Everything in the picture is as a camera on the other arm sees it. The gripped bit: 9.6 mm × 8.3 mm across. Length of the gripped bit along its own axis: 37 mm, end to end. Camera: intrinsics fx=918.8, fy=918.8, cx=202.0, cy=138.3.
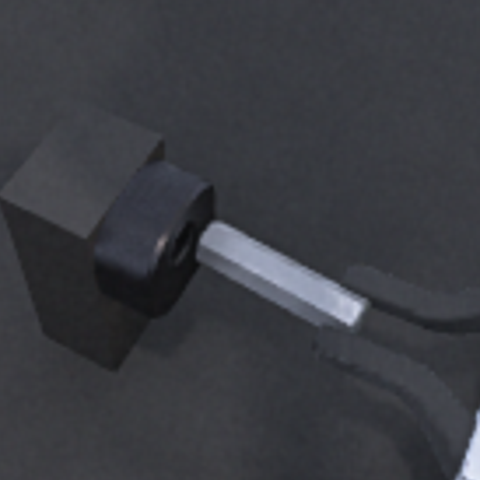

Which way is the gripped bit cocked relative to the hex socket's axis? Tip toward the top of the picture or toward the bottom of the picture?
Up

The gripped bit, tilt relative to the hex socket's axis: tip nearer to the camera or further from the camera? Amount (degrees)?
Further, 2°

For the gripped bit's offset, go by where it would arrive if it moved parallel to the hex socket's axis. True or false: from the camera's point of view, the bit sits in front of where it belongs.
False

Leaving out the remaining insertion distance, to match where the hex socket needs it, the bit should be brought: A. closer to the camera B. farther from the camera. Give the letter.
A

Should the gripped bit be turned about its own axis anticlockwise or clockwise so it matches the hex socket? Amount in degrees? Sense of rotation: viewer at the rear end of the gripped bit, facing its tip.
Can't tell exactly from this view: somewhere between 28° clockwise and 9° anticlockwise. A closer look or another angle would help.
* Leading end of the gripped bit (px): (205, 238)
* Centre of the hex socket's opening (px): (183, 242)
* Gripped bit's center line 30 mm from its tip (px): (329, 306)
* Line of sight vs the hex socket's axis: 73°
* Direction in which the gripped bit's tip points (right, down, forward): [-0.84, -0.42, 0.35]
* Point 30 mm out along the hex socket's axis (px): (316, 304)
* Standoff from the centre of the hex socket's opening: 1.3 mm
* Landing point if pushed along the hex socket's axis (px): (200, 236)
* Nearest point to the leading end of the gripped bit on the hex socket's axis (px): (189, 244)
